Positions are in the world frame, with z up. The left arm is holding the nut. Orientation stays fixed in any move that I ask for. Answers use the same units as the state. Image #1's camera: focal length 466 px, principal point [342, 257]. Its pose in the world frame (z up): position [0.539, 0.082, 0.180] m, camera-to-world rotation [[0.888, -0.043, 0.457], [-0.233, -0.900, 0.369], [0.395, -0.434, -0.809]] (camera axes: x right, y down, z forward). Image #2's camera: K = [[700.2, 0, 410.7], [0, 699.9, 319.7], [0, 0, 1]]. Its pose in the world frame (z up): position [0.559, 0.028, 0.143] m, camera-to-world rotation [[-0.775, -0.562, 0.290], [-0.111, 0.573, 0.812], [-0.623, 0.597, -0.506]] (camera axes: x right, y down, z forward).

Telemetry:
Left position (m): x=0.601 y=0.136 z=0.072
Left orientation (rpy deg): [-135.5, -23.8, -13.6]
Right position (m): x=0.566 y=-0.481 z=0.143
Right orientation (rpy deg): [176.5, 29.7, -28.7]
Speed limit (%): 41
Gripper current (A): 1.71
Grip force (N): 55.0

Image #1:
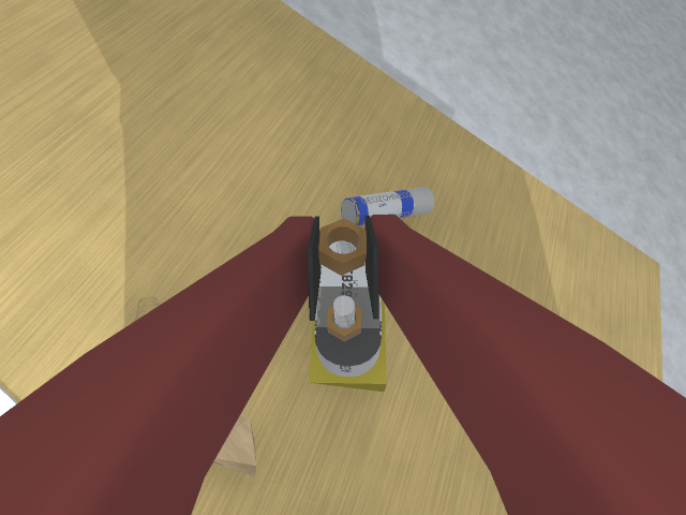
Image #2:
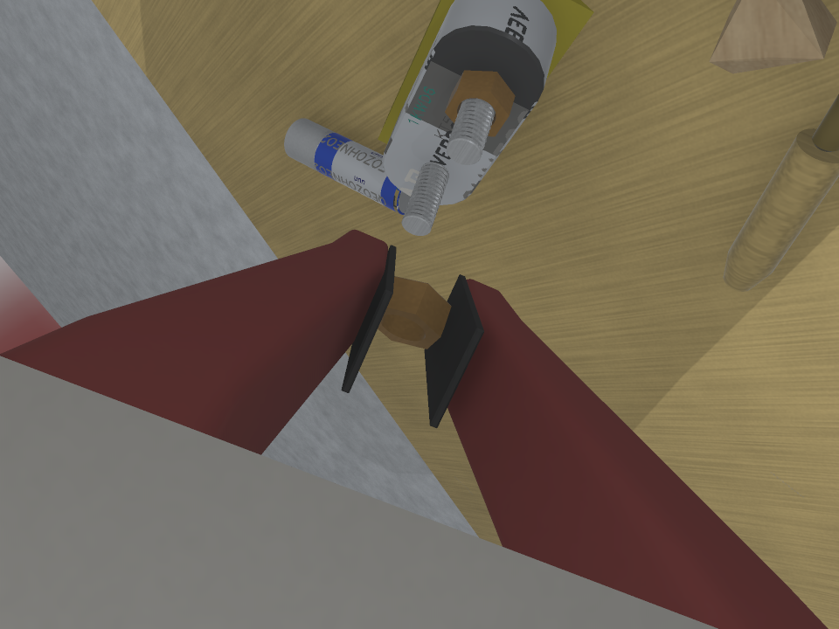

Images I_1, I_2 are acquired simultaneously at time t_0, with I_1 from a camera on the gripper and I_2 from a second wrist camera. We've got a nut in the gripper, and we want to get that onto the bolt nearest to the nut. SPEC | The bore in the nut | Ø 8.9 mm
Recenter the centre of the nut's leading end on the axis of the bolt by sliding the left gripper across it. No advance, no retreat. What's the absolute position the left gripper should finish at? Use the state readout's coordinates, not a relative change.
x=0.601 y=0.137 z=0.072
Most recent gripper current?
1.71 A
